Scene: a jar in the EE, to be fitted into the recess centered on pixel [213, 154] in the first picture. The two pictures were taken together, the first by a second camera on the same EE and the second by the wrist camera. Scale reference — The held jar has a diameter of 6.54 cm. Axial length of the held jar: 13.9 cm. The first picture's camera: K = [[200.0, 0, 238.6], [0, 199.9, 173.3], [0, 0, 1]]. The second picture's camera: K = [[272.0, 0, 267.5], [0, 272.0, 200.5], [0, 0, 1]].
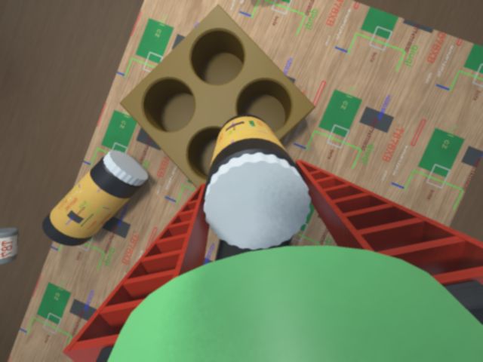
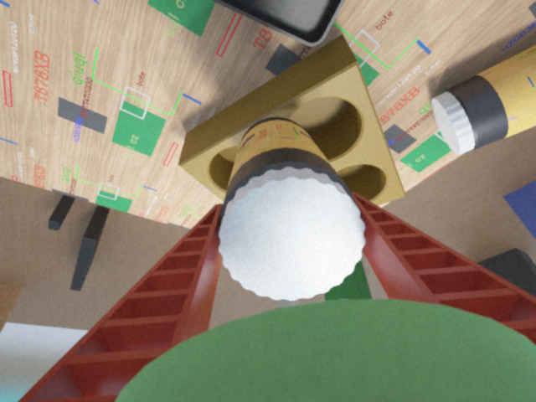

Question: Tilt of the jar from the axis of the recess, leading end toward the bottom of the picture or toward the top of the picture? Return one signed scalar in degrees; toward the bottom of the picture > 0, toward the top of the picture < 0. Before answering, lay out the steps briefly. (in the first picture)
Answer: Leading end at [245, 141]
50 mm back along its center line: [247, 156]
If it were straight, that would be at [243, 134]
The difference has a component of 21.3 px toward the bottom of the picture
At about 1.03 px/mm, that's 21.3 / 1.03 = 20.7 mm
Its tail end leans asin(20.7 / 50) = 24° that way, so its leading end points toward the top of the picture
Answer: -24

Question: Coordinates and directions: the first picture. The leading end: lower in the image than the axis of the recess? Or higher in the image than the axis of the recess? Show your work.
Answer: Leading end at [245, 141], recess at [213, 154]
Gap along the axis ≈ 20.3 mm
Pushed straight in, it lands at [245, 143]
Its miss has a component of 10.3 px toward the top of the picture
Scale that way ≈ 0.76 px/mm
Offset = 10.3 / 0.76 = 13.6 mm
Answer: higher

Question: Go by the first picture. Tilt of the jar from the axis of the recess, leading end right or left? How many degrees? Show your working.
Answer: Leading end at [245, 141]
50 mm back along its center line: [247, 156]
If it were straight, that would be at [243, 134]
The difference has a component of 4.4 px right
At about 1.03 px/mm, that's 4.4 / 1.03 = 4.3 mm
Its tail end leans asin(4.3 / 50) = 5° that way, so its leading end points left
Answer: left, 5°
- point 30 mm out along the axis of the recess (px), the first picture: [208, 152]
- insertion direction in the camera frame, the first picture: [0.07, -0.02, 1.00]
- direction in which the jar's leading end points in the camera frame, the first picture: [-0.02, -0.43, 0.90]
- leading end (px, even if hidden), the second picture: [275, 154]
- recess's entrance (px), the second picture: [322, 134]
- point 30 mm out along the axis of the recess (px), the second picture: [328, 155]
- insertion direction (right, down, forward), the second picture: [-0.04, -0.77, 0.64]
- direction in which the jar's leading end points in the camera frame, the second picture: [-0.02, -0.43, 0.90]
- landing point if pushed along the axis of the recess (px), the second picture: [274, 140]

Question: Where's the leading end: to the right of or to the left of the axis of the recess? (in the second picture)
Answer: left

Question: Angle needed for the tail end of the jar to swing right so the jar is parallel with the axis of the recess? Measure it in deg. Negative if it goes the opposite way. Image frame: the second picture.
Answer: -5

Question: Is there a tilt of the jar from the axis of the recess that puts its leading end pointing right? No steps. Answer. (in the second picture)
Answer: no
